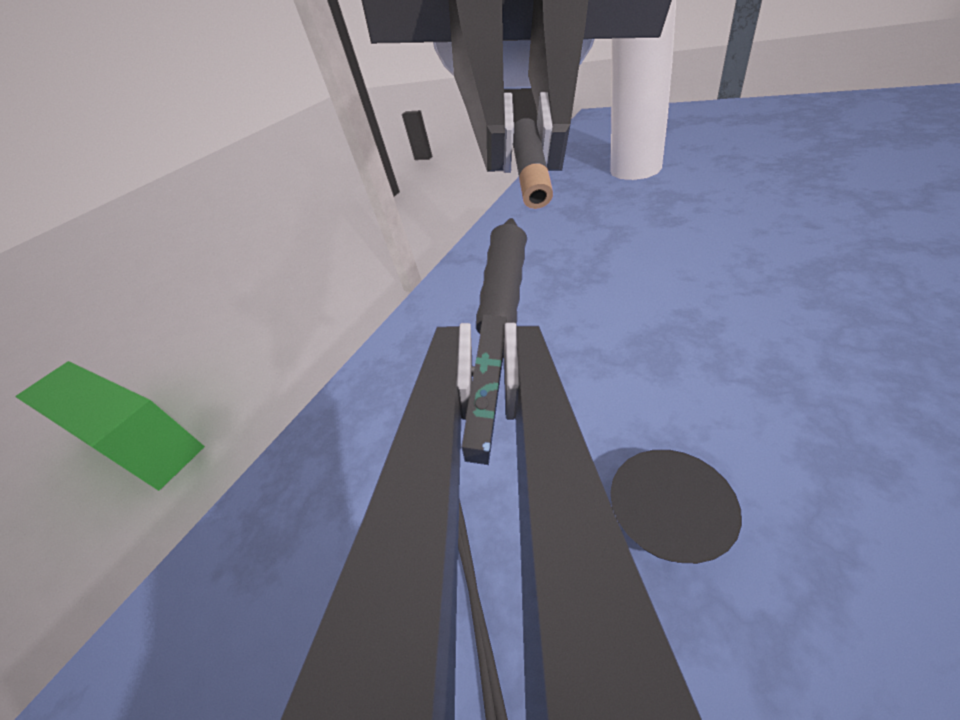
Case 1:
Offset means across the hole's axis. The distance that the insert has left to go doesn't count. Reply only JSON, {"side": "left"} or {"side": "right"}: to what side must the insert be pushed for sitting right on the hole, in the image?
{"side": "right"}
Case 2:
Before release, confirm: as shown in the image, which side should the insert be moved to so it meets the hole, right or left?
Right
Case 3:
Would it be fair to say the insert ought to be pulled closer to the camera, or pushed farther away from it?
pulled
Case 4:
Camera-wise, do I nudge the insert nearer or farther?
nearer
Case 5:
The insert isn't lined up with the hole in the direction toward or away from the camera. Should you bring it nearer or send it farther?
Nearer
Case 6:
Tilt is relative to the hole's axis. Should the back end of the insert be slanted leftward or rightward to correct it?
It should be slanted rightward.
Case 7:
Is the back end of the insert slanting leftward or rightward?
It slants leftward.
